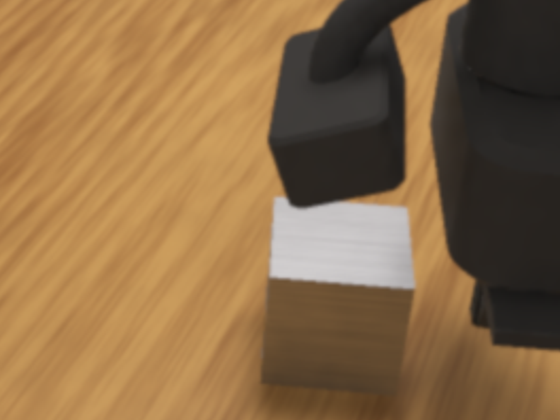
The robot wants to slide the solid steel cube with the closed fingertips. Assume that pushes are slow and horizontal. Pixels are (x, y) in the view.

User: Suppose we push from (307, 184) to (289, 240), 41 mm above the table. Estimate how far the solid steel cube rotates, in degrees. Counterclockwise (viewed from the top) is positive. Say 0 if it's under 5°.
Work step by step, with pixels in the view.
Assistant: In the view, it goes mostly down.
The center of mass is at (334, 294). Projected to the push's height, it's at (339, 257).
The push's line passes left of the center of mass.
Pushing down, left of the center of mass, turns it counterclockwise.
Answer: 30
